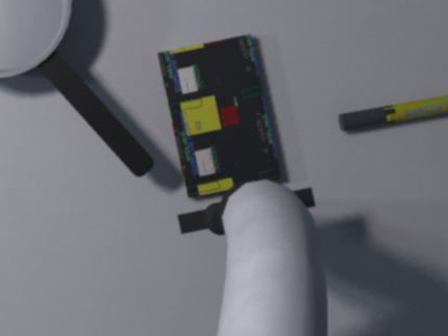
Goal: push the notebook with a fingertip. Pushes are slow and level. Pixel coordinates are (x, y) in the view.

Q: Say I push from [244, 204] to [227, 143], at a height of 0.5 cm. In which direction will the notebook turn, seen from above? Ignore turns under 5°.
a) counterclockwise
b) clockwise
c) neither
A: c
